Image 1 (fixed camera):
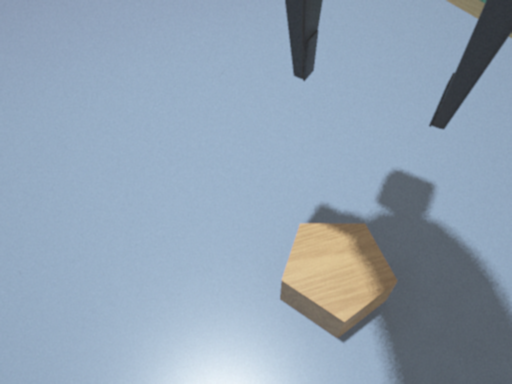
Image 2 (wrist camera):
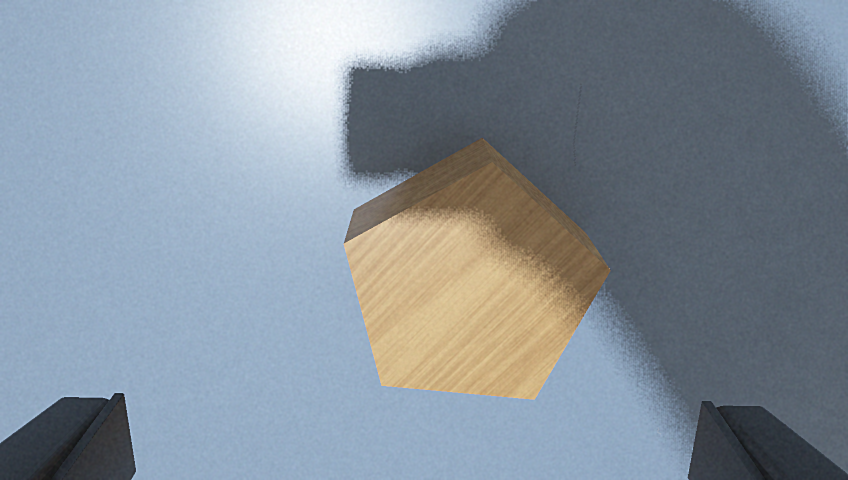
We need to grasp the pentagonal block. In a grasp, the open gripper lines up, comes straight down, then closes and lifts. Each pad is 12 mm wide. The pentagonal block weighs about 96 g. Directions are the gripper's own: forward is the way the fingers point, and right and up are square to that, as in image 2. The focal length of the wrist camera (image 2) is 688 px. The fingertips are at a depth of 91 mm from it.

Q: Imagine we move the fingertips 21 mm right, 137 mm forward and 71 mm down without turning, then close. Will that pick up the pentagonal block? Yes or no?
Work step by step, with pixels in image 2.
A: Open fingertips: (370, 364) and (579, 367)
Their height above the table: 21 mm
Way in: clear.
The fingers overlap it by 14 mm from their tips.
Width at the pads: 55 mm
Once gripped, the pads press on it about 20° from head-on.
Weight: about 96 g
Center of mass: (468, 275), 34 mm horizontally from the middle of where it's gripped
The pads can hold that.
Answer: Yes

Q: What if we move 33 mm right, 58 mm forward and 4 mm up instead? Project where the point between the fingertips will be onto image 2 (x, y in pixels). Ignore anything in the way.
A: (575, 250)

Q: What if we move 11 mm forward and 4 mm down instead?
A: (414, 412)

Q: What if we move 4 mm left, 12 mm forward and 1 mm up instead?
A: (387, 379)

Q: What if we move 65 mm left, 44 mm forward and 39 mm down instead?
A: (101, 457)

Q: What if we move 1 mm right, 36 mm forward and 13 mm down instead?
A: (422, 376)

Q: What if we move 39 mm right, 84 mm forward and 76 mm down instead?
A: (548, 478)

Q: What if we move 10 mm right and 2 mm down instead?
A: (486, 446)
